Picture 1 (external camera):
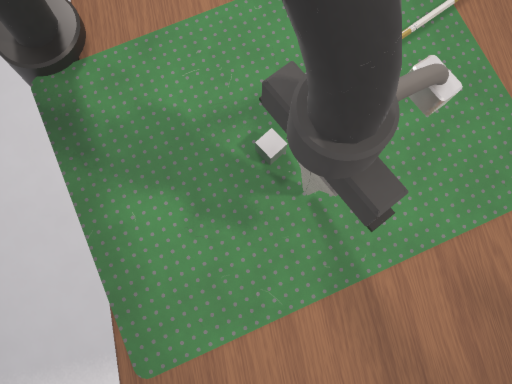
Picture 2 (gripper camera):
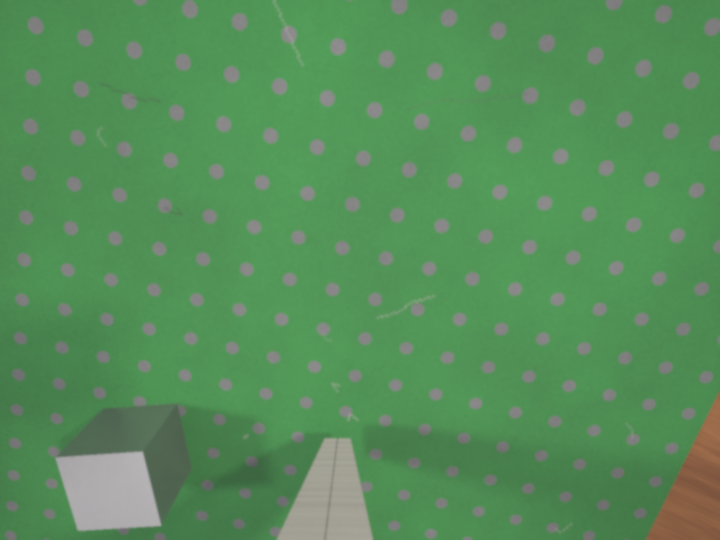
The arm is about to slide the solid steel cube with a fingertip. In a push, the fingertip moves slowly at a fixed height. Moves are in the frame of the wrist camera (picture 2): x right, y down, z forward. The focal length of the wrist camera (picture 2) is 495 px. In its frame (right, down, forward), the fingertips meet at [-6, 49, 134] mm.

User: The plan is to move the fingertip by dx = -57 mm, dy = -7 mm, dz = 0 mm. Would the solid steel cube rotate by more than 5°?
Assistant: Yes.

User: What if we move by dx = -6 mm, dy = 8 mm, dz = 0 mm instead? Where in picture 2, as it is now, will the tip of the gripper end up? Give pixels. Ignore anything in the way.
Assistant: [317, 481]

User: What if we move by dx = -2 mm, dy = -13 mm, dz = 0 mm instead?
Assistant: [329, 402]

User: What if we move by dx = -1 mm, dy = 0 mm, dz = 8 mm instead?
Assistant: [335, 441]

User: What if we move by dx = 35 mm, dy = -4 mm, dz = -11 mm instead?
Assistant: [477, 450]
